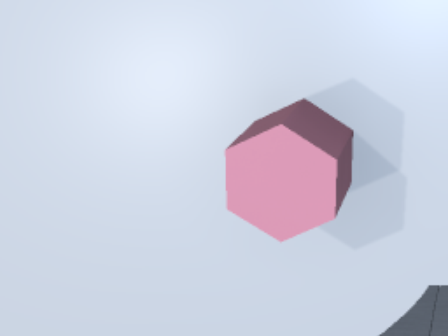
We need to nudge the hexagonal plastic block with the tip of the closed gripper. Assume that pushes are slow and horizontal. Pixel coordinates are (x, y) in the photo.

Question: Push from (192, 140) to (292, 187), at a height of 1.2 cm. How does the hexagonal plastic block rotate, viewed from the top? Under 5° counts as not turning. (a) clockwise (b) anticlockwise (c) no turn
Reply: b

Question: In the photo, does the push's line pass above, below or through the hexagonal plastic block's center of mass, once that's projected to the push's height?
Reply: Below it

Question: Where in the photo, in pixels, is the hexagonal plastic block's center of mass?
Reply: (293, 167)

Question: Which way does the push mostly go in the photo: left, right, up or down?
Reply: right
